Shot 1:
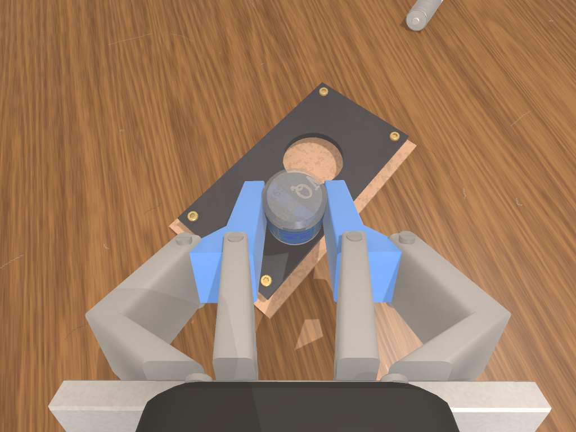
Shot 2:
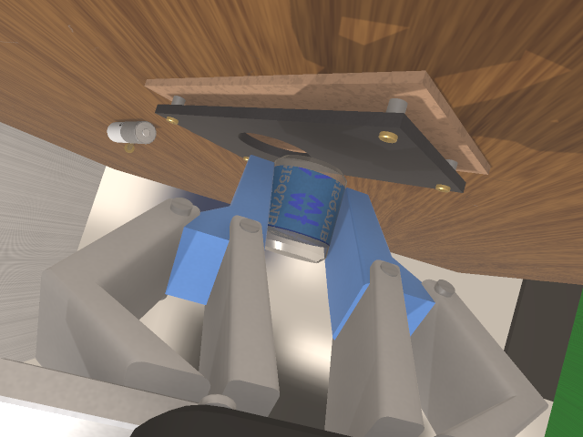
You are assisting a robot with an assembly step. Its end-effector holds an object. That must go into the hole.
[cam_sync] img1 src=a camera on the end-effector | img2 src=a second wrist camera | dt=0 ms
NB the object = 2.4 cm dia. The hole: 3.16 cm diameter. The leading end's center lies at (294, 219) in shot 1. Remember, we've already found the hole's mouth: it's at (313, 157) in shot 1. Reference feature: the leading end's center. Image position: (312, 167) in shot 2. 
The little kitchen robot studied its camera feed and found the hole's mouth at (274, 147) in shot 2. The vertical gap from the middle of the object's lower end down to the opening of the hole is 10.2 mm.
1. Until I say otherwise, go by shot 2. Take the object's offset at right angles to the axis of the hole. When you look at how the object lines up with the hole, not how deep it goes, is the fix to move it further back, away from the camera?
Yes
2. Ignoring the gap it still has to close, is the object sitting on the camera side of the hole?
Yes
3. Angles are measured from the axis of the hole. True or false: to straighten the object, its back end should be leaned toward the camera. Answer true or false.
false
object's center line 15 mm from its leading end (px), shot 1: (294, 208)
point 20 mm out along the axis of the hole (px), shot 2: (260, 194)
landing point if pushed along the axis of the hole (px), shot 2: (321, 137)
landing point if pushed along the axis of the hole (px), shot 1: (294, 228)
